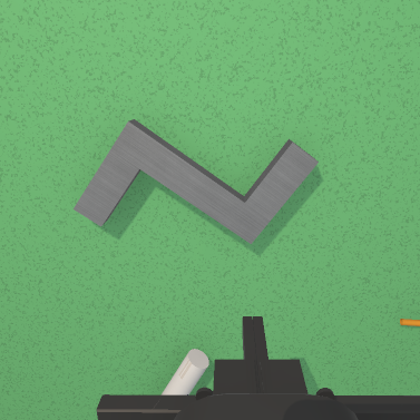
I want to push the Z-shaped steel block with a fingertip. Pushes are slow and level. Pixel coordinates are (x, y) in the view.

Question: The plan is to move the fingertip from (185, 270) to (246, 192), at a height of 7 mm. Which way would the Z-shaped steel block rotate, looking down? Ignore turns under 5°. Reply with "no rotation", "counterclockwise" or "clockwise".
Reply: counterclockwise
